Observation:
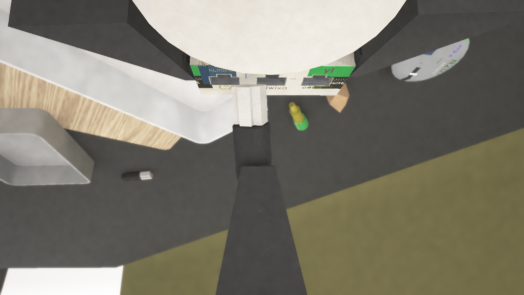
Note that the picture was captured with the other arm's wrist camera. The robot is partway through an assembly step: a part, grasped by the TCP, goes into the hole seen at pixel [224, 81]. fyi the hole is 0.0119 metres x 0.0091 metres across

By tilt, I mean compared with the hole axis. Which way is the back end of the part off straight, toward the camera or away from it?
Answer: Away from the camera, by 32°.
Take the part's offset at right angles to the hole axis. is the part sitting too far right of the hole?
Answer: yes
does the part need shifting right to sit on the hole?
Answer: no
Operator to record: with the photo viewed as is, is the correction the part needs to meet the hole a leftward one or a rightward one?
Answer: Leftward
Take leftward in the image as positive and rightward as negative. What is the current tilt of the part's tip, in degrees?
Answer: 4°
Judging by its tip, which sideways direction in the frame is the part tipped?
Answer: Left
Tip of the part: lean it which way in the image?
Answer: Right
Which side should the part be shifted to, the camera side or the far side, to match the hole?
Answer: The far side, 9 mm.
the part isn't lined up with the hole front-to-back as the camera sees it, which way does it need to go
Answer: back, away from the camera
